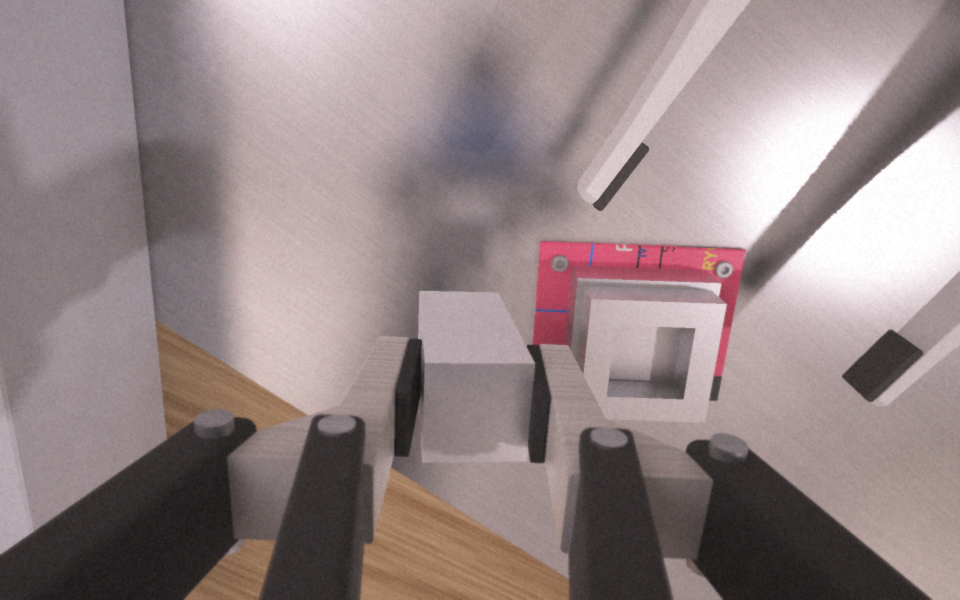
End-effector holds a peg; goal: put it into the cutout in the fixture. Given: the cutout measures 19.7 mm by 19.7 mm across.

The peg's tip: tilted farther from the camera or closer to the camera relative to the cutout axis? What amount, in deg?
1 degree farther
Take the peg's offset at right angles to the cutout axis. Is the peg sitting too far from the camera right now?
No
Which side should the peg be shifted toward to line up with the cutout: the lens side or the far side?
the far side
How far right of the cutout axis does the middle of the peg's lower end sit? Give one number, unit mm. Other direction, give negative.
-41.2
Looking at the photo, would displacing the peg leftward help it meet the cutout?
No
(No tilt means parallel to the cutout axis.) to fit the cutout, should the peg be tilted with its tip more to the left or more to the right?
right
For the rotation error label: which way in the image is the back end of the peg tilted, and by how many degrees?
Right, 7°
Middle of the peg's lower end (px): [457, 329]
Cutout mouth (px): [650, 363]
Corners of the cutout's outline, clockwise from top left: [615, 325], [695, 328], [683, 399], [606, 396]
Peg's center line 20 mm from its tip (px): [465, 362]
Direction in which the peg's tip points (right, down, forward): [-0.11, -0.28, 0.95]
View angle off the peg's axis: 20 degrees
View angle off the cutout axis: 29 degrees
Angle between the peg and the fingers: 7 degrees
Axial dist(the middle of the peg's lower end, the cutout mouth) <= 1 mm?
No
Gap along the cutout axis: 13.0 mm
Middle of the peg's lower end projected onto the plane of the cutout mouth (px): [459, 308]
